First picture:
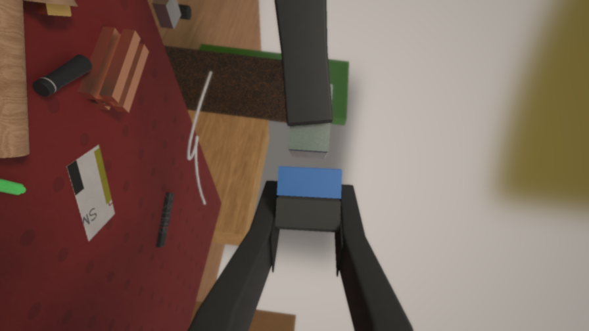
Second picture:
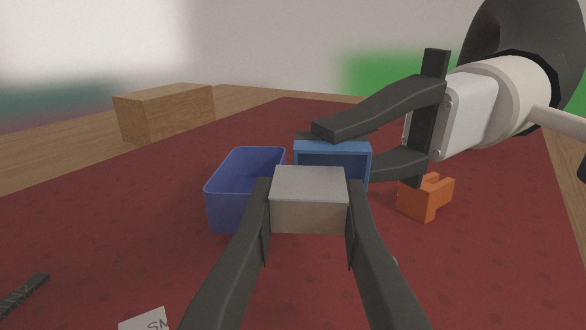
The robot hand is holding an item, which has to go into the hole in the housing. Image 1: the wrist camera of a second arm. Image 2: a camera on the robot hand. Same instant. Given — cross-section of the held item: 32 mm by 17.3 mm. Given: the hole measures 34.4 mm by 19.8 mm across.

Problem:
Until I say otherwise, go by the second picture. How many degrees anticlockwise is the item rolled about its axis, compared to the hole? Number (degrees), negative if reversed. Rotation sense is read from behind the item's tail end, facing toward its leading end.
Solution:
0
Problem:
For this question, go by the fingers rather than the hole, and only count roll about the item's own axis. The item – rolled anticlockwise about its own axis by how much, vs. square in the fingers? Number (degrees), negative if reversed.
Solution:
0
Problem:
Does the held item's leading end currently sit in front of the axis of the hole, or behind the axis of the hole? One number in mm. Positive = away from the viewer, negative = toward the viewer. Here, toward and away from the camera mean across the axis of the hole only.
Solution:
0.6
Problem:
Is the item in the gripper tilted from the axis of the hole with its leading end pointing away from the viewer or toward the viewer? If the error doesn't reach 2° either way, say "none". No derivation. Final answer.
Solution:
none
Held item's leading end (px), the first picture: (308, 155)
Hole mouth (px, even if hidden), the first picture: (310, 169)
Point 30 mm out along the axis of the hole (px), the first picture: (313, 102)
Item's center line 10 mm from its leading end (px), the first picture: (309, 134)
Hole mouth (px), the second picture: (331, 171)
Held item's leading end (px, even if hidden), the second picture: (309, 180)
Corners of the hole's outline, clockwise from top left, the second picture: (297, 153), (367, 155), (363, 189), (297, 187)
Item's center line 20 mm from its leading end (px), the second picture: (308, 204)
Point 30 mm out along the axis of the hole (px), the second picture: (334, 207)
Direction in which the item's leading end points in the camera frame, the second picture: [0.07, -0.46, 0.89]
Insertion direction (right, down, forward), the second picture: [0.06, -0.48, 0.88]
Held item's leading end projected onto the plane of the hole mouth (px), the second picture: (309, 173)
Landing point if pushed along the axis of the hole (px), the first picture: (307, 170)
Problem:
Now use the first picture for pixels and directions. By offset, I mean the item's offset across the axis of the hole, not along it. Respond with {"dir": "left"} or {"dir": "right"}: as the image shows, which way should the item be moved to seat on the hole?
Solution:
{"dir": "right"}
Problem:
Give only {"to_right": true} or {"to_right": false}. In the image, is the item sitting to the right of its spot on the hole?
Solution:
{"to_right": false}
